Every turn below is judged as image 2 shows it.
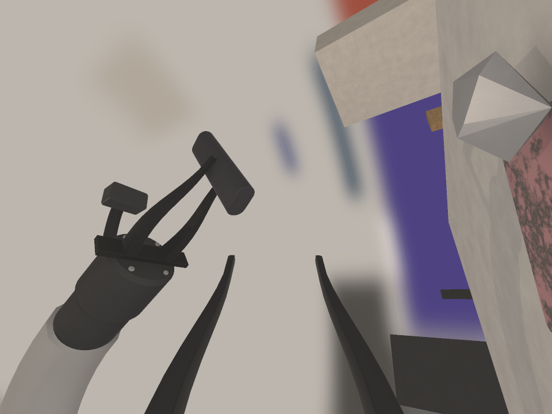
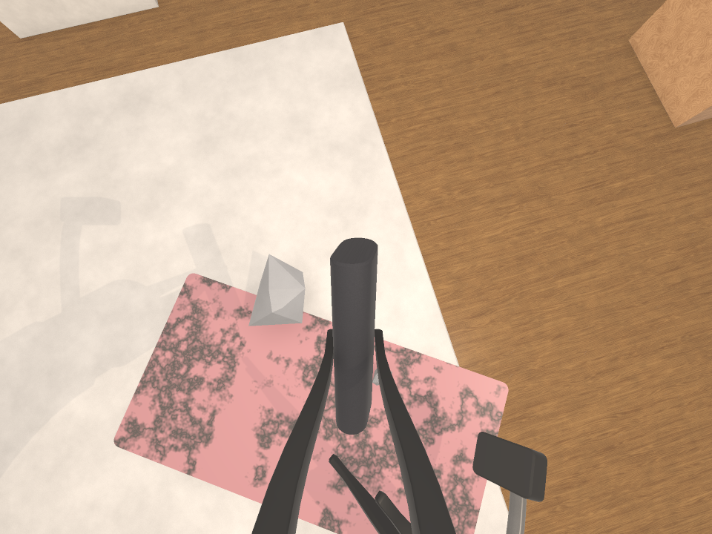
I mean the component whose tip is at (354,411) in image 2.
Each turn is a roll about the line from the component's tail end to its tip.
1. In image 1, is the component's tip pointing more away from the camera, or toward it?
Toward
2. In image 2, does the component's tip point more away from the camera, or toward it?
Away
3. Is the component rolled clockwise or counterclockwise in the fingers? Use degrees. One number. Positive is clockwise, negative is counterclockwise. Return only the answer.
13
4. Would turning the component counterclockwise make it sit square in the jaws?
Yes
